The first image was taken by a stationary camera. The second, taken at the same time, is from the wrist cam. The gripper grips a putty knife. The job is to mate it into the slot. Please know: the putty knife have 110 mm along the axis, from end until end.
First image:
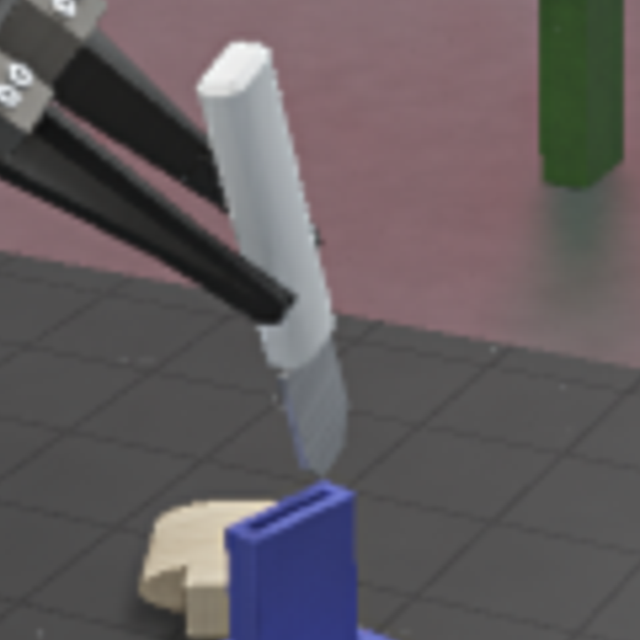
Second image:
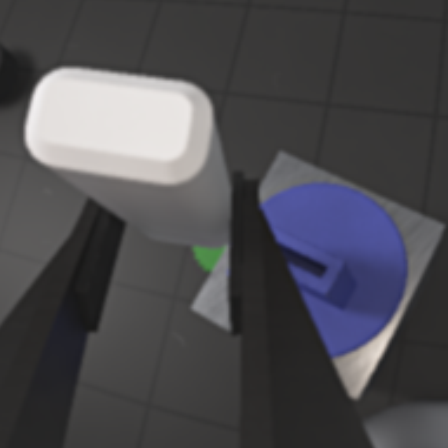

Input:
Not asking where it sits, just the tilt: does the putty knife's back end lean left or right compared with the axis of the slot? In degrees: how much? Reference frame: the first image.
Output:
9.5° left
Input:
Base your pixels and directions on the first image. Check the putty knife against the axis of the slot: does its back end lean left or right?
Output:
left
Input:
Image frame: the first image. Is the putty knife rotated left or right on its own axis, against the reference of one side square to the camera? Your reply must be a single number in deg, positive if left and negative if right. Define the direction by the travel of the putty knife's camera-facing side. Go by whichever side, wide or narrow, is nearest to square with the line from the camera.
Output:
31.6
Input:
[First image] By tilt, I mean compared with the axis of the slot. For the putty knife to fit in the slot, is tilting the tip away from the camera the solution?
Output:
No
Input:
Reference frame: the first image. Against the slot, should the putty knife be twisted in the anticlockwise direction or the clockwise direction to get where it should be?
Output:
clockwise
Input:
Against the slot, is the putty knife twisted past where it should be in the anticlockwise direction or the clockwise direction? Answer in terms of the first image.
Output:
anticlockwise
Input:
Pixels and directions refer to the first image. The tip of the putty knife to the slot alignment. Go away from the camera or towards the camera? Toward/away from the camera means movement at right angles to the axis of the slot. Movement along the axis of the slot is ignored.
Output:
towards
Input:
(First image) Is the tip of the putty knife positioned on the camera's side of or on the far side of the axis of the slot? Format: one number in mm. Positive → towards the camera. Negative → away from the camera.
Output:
-18.7
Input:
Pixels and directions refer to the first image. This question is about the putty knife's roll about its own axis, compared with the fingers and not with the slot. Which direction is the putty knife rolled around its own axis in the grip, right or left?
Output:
left
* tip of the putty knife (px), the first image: (331, 462)
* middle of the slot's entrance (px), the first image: (289, 510)
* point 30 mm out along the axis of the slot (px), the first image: (283, 392)
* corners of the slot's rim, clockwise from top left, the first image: (243, 526), (323, 489), (334, 493), (253, 531)
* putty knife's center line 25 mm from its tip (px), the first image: (310, 377)
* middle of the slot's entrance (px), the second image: (282, 251)
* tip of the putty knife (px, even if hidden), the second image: (203, 237)
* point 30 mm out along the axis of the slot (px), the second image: (256, 226)
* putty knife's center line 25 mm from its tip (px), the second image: (193, 225)
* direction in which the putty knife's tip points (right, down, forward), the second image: [0.00, 0.36, 0.93]
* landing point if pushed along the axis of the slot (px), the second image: (206, 239)
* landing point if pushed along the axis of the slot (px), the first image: (331, 472)
